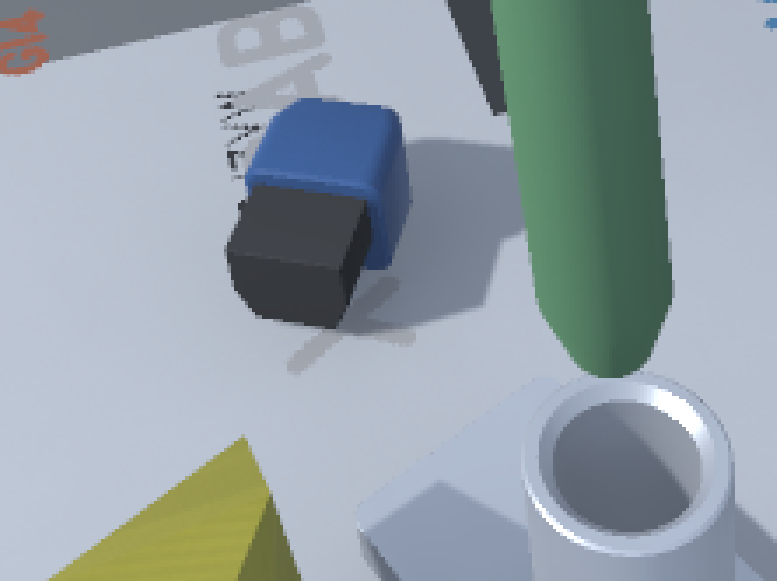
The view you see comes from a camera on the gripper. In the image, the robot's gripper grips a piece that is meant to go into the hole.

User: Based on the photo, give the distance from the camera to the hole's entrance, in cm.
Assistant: 19.1 cm
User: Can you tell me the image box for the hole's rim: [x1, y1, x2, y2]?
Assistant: [551, 392, 701, 523]
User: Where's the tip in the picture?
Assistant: [610, 342]
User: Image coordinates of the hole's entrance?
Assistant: [626, 455]
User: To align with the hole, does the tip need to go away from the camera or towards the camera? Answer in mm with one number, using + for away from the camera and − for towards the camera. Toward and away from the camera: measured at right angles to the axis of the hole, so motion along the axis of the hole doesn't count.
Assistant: -7
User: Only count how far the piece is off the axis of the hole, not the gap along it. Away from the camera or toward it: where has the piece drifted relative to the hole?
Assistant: Away from it
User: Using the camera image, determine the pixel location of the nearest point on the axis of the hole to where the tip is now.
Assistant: [623, 393]
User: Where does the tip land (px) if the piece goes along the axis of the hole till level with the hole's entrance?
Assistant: [614, 404]
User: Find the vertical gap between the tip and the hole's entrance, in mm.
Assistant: 10
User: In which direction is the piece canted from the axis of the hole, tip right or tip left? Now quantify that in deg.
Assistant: 2° right
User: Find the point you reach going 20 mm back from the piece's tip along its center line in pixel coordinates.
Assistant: [595, 214]
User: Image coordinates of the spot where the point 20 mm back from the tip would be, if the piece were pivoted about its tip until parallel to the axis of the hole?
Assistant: [602, 213]
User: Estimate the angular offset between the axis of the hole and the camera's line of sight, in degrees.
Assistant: 35
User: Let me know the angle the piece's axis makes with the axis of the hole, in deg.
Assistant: 2
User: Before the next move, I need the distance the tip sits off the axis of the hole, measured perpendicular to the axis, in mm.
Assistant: 7
